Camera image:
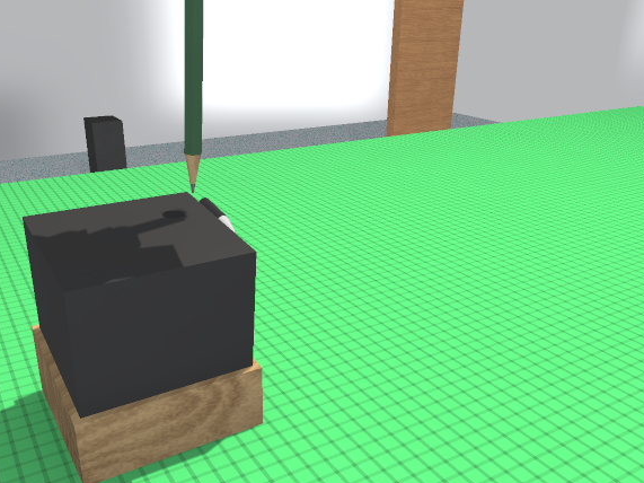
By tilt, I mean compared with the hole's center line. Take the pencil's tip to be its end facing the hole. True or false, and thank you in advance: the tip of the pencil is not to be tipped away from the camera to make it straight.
False
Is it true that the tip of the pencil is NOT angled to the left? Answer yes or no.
no
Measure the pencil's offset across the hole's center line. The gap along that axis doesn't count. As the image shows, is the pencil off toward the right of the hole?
Yes
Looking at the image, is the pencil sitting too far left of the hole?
No
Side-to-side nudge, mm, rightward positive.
-8.0 mm
